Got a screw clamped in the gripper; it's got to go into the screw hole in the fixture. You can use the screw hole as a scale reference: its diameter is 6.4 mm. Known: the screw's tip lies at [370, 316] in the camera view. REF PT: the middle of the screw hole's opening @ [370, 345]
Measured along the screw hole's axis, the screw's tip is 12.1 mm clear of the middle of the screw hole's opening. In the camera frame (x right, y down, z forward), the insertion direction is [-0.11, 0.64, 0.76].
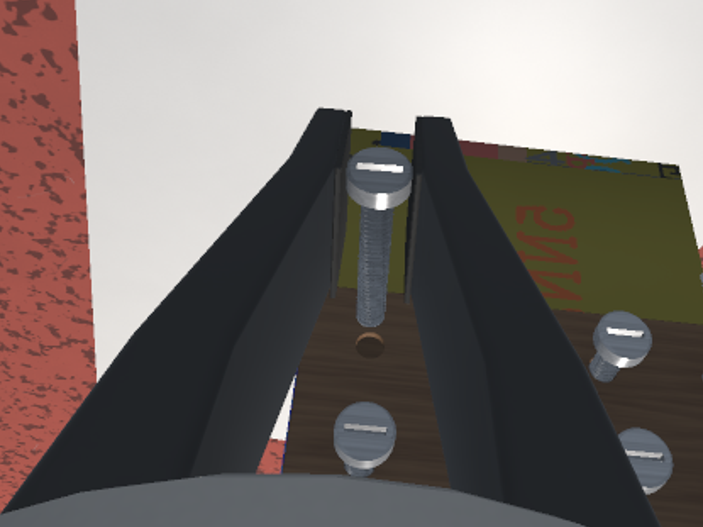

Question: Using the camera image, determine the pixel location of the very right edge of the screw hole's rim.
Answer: [384, 347]

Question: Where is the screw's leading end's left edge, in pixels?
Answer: [356, 314]

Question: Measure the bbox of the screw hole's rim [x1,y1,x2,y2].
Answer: [355, 332, 384, 358]

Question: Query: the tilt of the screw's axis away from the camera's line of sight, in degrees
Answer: 35°

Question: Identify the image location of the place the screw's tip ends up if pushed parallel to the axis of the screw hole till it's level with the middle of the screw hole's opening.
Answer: [366, 344]

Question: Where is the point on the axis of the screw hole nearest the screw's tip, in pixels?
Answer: [374, 317]

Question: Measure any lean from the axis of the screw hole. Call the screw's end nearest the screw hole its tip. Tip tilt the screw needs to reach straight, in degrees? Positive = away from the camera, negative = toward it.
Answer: +4°

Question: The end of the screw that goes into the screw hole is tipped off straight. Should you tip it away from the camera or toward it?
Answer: away

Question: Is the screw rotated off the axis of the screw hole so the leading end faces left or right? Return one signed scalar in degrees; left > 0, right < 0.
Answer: -3

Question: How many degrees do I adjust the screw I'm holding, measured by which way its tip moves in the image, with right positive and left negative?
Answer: -3°
